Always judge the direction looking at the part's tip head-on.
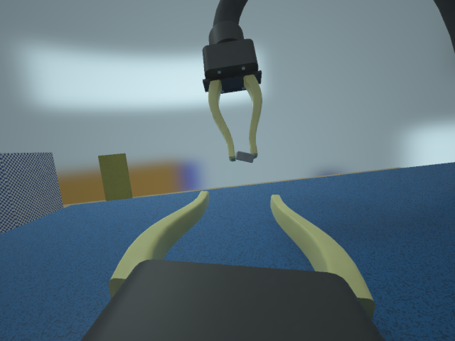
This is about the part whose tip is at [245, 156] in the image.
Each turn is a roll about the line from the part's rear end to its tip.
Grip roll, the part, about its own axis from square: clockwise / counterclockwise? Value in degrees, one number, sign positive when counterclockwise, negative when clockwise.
-20
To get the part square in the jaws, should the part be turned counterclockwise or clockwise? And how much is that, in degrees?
20° counterclockwise
